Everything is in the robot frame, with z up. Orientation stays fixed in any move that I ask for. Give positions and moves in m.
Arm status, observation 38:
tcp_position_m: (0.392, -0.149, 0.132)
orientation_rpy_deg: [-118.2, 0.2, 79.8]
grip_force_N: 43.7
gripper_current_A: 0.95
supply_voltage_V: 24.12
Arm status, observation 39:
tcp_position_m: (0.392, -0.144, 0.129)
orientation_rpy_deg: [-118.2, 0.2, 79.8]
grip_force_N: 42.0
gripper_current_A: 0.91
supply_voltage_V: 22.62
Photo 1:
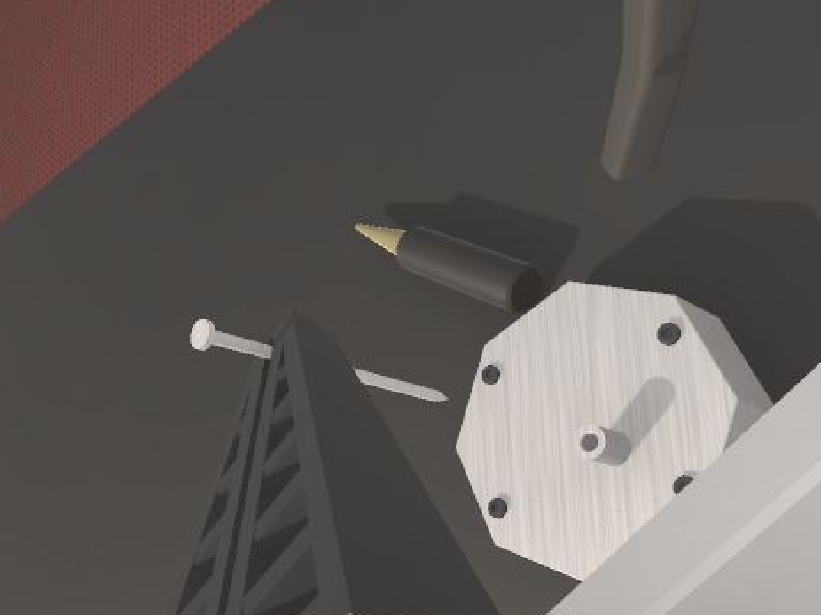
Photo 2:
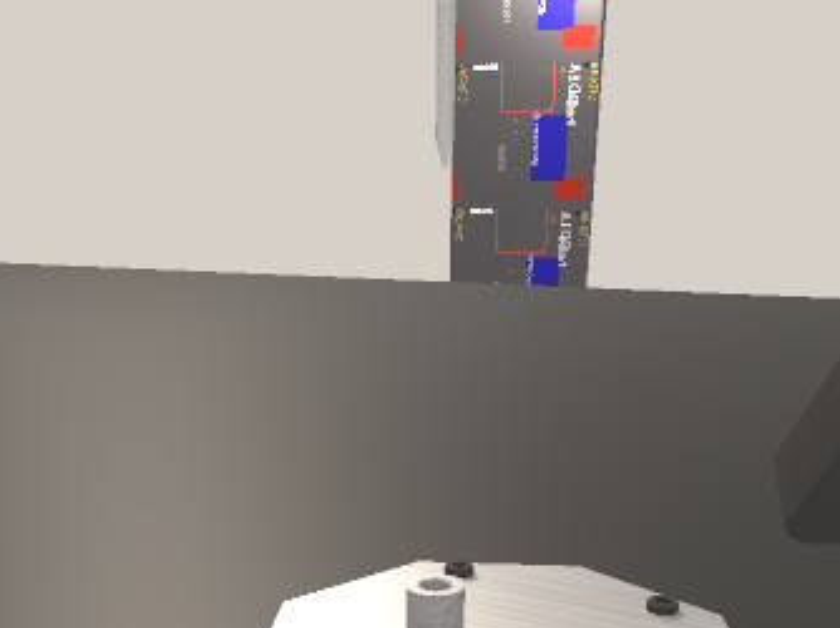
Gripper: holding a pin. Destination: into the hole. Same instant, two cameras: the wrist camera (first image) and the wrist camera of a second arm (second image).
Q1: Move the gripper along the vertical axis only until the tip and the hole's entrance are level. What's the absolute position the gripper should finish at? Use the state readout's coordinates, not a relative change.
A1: (0.392, -0.144, 0.075)

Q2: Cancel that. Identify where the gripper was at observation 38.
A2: (0.392, -0.149, 0.132)

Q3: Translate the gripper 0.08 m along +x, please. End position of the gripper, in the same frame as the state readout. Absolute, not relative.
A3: (0.472, -0.144, 0.129)
